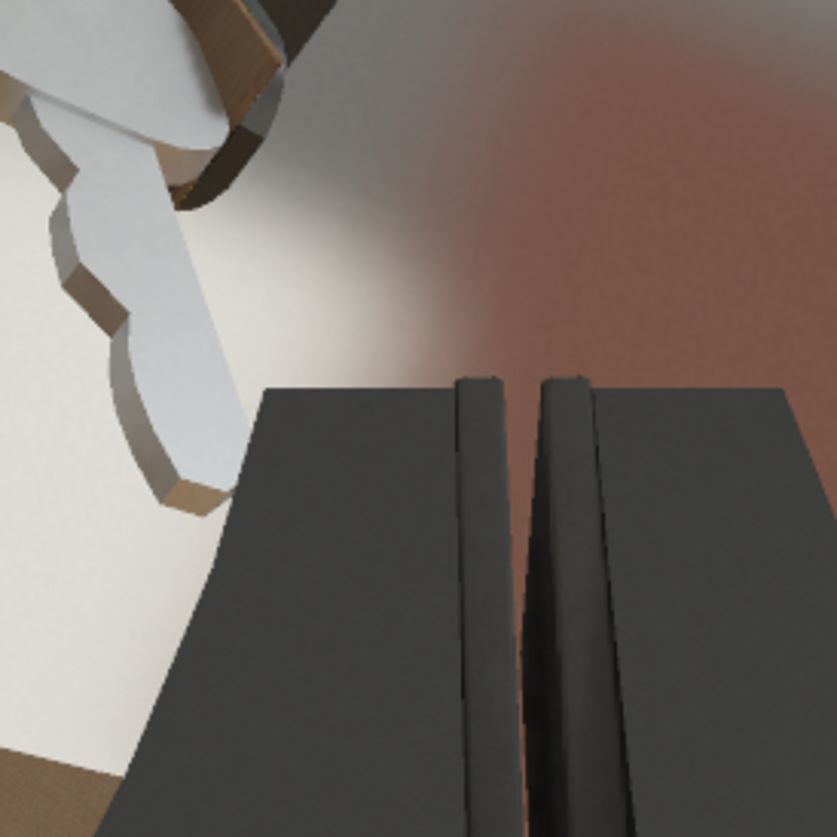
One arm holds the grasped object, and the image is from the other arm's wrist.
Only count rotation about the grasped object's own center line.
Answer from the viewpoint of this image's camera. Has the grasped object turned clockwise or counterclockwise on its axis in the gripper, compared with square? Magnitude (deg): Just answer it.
4° counterclockwise
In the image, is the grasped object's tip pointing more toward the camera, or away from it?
toward
